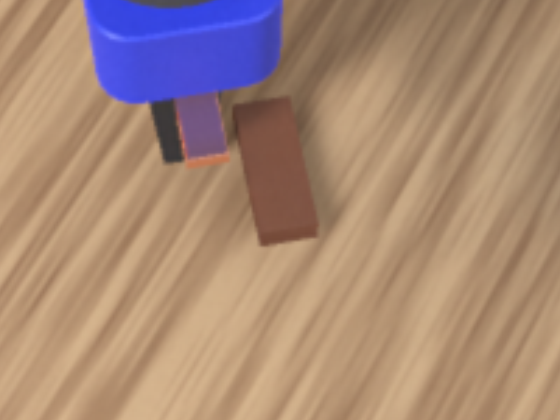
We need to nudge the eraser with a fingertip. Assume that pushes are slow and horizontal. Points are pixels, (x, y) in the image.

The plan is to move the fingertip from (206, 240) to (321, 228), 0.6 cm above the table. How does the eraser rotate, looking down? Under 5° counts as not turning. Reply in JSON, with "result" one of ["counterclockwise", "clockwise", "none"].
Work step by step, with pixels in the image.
In the image, it goes mostly right.
The center of mass is at (274, 170).
The push's line passes below the center of mass.
Pushing right, below the center of mass, turns it counterclockwise.
Answer: {"result": "counterclockwise"}
